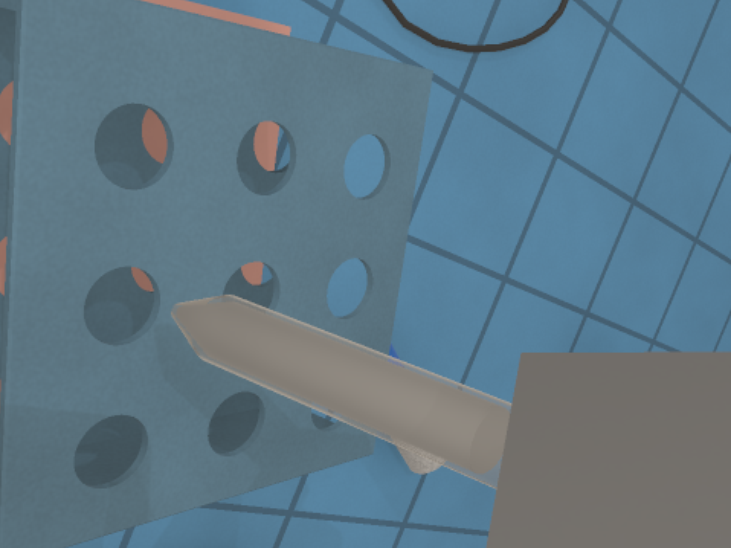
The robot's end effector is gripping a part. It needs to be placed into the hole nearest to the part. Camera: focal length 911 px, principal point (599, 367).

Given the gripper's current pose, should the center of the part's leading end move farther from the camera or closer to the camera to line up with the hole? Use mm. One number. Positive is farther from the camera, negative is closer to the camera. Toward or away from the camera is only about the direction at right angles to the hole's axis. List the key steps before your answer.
Leading end at (178, 311), hole at (123, 306)
Gap along the axis ≈ 15.2 mm
Pushed straight in, it lands at (113, 283)
Its miss has a component of 18.9 px closer to the camera
Scale that way ≈ 5.77 px/mm
Offset = 18.9 / 5.77 = 3.3 mm
Answer: 3.3
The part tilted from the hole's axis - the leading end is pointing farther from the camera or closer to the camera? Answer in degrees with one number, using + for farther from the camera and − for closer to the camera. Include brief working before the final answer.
If it were straight, the part would be seen about 40° from end-on
It's seen about 42° from end-on
Its back end leans 42 - 40 = 2° farther from the camera, so its leading end points closer to the camera
Answer: -2
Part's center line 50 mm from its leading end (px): (450, 423)
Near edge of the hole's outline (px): (88, 291)
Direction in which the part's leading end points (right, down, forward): [-0.86, -0.30, 0.41]
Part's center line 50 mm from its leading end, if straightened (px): (445, 424)
